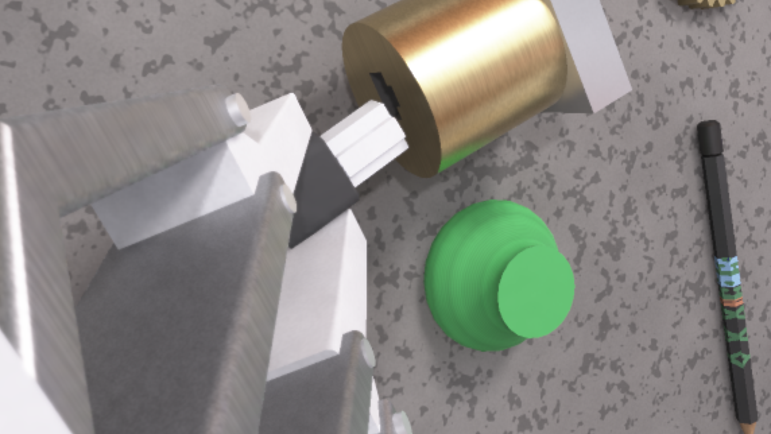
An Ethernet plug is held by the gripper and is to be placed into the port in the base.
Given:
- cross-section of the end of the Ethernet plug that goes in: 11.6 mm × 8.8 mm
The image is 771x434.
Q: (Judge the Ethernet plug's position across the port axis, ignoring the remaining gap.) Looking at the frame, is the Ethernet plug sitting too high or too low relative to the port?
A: Too low
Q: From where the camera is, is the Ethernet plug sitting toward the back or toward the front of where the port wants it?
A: front
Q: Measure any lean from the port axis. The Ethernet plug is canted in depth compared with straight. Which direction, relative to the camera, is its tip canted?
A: Toward the camera
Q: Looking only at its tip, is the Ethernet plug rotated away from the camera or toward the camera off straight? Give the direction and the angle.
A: Toward the camera, 7°
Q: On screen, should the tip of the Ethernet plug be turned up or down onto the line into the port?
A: down
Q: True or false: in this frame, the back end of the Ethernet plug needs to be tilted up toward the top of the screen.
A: True
